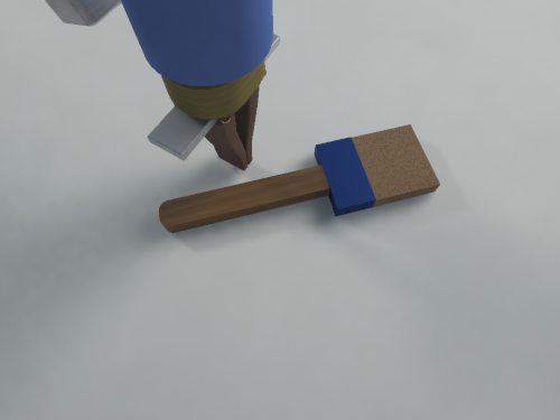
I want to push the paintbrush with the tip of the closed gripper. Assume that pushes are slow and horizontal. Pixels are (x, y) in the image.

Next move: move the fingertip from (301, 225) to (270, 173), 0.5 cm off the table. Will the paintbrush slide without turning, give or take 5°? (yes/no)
no
